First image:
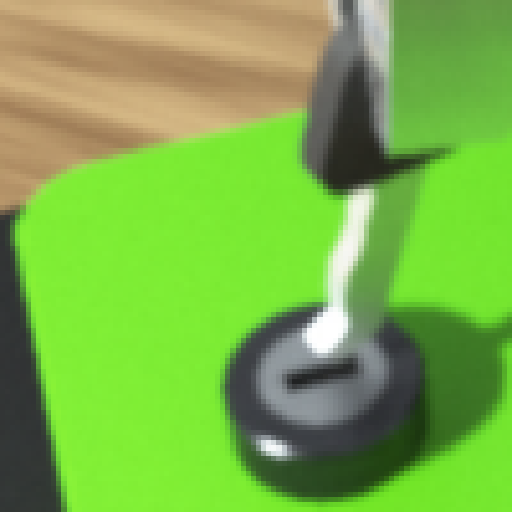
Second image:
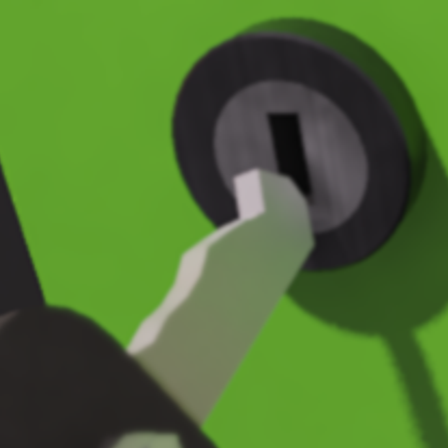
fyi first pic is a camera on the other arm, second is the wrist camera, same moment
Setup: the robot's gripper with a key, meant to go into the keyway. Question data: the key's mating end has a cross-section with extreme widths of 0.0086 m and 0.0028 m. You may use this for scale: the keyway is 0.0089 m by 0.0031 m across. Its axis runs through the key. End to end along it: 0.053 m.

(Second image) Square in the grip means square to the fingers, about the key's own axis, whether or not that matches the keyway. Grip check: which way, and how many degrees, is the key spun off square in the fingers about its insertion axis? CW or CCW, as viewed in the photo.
CCW 24°
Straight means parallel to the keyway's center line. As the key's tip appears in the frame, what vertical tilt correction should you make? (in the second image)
Tip tilted down
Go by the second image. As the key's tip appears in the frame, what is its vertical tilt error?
Tip tilted up
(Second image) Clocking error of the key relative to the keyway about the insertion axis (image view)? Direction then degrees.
CCW 22 deg
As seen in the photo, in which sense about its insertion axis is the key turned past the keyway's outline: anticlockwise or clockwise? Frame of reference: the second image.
anticlockwise
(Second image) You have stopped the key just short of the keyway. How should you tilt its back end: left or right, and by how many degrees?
Right, 7°
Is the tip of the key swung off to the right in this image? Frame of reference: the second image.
Yes.
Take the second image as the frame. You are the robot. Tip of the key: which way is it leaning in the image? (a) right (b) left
a
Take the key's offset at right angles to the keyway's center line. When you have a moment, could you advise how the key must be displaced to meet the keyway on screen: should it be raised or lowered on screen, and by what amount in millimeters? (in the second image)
Raised, 2.3 mm
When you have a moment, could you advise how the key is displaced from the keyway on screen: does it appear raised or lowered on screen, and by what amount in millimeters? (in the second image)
Lowered, 2.3 mm
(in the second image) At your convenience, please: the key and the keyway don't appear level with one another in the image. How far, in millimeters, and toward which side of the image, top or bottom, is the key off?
Toward the bottom, 2.3 mm
